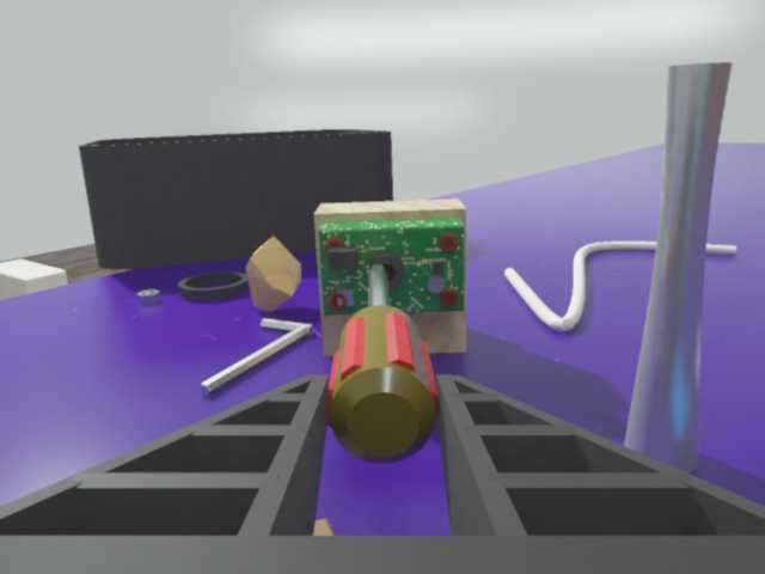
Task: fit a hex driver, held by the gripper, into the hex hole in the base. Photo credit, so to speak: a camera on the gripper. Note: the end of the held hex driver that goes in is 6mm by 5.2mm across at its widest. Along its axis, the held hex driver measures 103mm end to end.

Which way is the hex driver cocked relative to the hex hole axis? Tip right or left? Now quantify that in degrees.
1 degree left

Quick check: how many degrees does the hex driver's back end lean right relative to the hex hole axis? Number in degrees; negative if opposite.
1

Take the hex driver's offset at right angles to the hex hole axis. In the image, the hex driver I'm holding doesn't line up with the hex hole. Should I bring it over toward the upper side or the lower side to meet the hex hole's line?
lower

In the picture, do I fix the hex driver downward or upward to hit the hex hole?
Fix it downward in the picture.
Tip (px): (378, 272)
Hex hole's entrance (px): (386, 273)
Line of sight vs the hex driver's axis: 14 degrees
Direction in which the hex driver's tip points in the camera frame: [-0.02, -0.26, 0.96]

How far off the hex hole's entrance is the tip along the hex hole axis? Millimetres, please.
Can't tell exactly from nearly end-on: probably 0 to 22 mm. A side view would settle it.
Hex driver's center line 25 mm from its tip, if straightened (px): (377, 294)
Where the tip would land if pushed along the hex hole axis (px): (378, 270)
